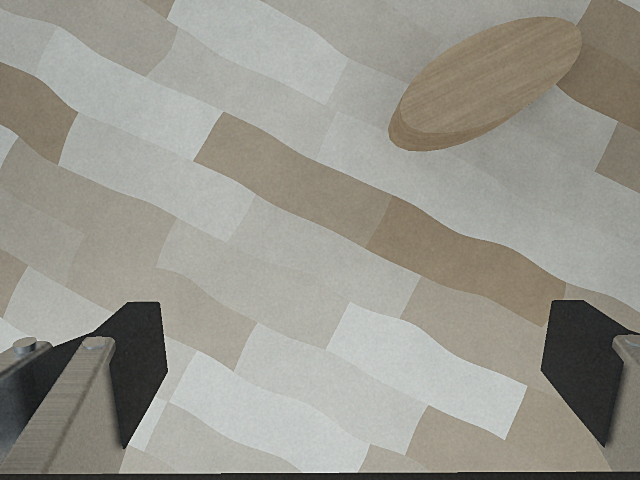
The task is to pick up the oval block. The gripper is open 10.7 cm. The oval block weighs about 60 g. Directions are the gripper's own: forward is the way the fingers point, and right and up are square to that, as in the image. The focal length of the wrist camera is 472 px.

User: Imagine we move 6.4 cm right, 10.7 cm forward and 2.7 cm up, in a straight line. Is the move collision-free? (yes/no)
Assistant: yes
